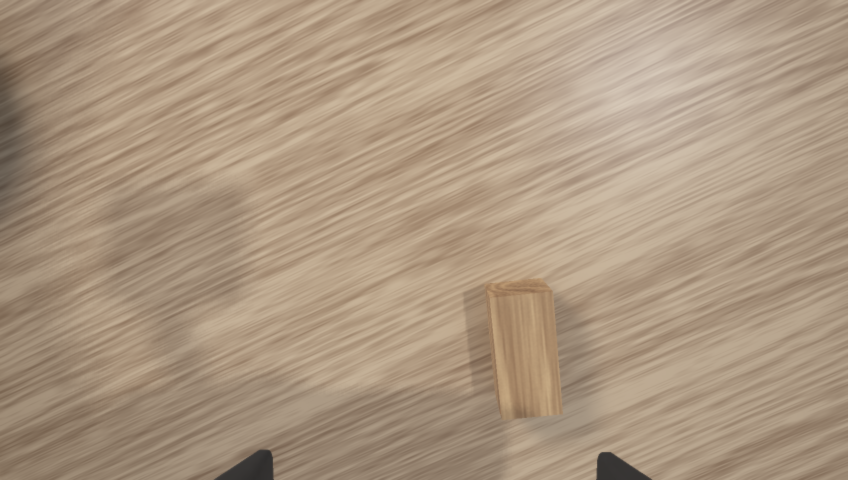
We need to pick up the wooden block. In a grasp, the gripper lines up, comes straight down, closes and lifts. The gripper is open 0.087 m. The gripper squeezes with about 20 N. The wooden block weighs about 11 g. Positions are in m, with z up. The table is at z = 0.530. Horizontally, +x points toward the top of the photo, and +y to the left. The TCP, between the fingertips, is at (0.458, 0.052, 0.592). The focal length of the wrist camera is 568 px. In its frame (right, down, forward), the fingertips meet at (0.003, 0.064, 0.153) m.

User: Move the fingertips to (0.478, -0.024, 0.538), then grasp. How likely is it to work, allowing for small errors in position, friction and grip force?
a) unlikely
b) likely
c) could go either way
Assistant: a
